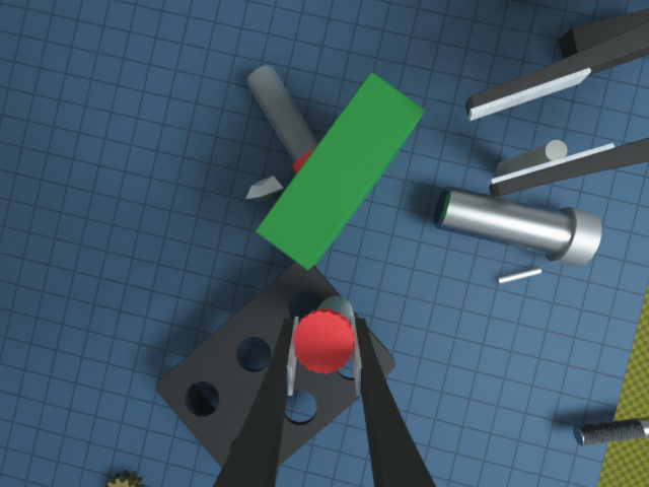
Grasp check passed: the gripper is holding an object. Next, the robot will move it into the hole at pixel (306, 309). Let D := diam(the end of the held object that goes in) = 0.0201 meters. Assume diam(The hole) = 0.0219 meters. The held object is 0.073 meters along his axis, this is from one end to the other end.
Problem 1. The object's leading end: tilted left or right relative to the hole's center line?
Right

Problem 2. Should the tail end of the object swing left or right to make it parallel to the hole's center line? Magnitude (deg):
Right, 3.4°
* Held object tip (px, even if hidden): (336, 313)
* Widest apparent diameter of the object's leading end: 31 px
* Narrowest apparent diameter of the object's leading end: 31 px
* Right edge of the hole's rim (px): (324, 309)
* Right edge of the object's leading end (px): (351, 313)
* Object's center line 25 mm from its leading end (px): (332, 321)
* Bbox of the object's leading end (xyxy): [320, 297, 351, 328]
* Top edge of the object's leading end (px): (336, 297)
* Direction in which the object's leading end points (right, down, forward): [0.10, 0.01, 0.99]

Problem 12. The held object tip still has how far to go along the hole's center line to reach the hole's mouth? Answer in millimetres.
Hard to tell from nearly end-on: probably 8 to 34 mm. A side view would settle it.
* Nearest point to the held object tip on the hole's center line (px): (304, 312)
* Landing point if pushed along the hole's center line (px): (336, 309)
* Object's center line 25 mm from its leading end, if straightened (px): (335, 321)
